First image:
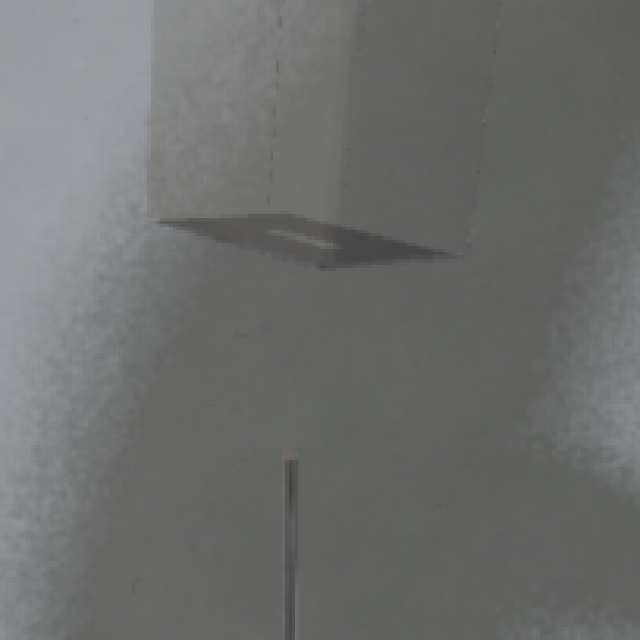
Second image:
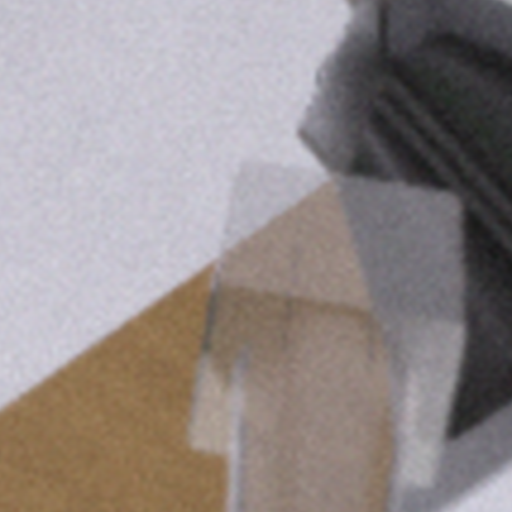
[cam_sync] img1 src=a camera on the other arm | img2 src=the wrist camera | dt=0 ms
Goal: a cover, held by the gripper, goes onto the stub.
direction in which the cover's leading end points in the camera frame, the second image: [0.07, -0.50, 0.86]
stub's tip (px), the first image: [289, 451]
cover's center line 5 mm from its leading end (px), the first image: [311, 138]
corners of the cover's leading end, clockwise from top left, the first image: [139, 219], [289, 212], [474, 258], [321, 271]
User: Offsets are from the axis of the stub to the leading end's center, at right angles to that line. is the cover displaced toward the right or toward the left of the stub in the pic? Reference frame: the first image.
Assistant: toward the right
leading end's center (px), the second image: [337, 250]
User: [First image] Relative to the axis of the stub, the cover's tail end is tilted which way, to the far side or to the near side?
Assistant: near side
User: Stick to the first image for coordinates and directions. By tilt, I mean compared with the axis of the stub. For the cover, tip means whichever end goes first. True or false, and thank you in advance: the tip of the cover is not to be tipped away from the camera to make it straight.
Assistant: True
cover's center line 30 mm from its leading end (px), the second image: [318, 443]
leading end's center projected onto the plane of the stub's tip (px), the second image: [360, 189]
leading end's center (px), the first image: [303, 238]
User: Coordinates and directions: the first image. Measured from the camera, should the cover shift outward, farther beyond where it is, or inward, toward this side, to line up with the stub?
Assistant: Outward
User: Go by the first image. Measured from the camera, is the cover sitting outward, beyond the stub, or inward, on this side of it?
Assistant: Inward
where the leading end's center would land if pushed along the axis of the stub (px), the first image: [301, 465]
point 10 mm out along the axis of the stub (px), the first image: [290, 274]
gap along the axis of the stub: 12.3 mm
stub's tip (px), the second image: [320, 155]
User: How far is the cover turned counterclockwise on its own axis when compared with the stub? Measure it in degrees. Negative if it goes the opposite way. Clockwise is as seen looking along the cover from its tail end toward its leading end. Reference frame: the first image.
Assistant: +41
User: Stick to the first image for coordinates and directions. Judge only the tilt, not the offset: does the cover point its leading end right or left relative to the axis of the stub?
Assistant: left
